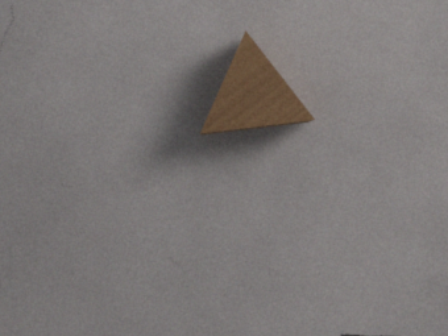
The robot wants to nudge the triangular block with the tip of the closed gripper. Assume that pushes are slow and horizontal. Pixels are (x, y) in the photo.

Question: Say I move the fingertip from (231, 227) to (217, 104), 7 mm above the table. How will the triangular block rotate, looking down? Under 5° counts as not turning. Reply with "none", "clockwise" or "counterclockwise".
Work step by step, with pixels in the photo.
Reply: In the photo, it goes mostly up.
The center of mass is at (252, 95).
The push's line passes left of the center of mass.
Pushing up, left of the center of mass, turns it clockwise.
Answer: clockwise
